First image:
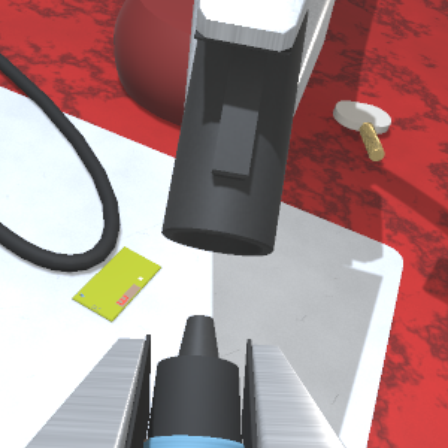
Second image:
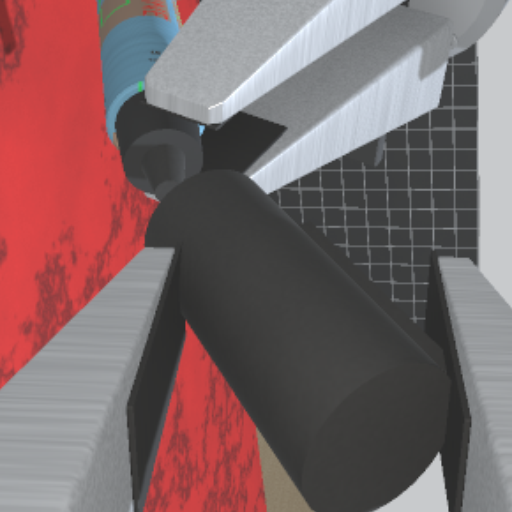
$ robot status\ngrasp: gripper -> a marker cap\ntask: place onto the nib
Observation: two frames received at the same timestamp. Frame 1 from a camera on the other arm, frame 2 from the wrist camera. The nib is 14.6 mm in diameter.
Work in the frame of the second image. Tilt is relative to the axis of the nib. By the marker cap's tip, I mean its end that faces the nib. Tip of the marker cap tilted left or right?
Left

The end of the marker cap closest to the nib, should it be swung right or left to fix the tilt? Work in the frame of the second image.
It should be swung right.

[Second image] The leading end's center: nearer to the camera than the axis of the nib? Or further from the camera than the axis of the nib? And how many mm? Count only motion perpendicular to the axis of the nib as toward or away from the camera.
nearer, 1.4 mm

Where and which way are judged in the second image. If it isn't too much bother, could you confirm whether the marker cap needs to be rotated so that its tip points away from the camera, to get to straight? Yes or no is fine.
No
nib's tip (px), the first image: (200, 319)
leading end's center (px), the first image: (217, 243)
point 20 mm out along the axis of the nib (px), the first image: (205, 213)
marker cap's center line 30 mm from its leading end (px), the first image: (244, 80)
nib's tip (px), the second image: (168, 192)
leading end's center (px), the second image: (206, 228)
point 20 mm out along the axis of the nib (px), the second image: (183, 280)
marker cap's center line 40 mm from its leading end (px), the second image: (358, 413)
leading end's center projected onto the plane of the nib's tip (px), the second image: (195, 179)
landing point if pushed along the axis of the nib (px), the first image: (214, 311)
